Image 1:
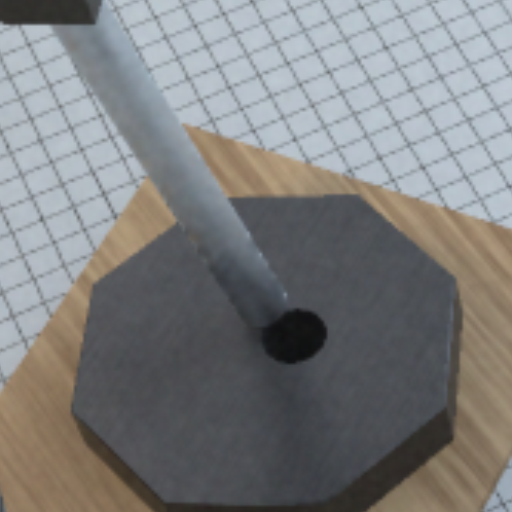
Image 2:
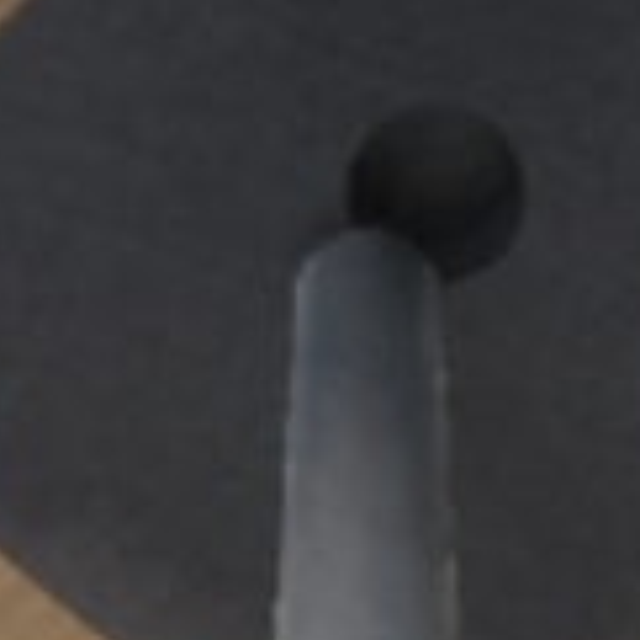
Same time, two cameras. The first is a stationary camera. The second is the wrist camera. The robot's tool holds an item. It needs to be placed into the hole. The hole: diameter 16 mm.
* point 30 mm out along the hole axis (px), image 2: x=446, y=287
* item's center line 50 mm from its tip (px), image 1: x=182, y=178
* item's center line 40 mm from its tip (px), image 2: x=367, y=544
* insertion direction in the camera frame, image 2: [-0.05, -0.03, 1.00]
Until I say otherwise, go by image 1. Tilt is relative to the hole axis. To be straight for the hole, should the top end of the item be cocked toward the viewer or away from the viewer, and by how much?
Toward the viewer, 5°
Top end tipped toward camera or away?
away
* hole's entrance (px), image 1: x=294, y=336
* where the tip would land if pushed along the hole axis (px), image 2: x=367, y=286
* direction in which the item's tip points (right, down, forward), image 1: [0.23, 0.53, 0.81]
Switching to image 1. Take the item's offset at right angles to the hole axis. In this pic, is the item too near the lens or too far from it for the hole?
Too far
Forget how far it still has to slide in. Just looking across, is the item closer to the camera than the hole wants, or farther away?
farther away
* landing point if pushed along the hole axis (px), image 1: x=266, y=313
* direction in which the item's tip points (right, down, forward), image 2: [-0.05, -0.21, 0.98]
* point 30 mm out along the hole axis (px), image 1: x=270, y=262
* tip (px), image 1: x=263, y=306
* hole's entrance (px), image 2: x=436, y=194
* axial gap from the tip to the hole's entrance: 3 mm
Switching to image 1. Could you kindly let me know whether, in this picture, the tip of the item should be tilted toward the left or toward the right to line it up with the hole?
The tip should be tilted toward the left.
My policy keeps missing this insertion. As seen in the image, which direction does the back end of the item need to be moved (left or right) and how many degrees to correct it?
Right, 9 degrees
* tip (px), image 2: x=367, y=296
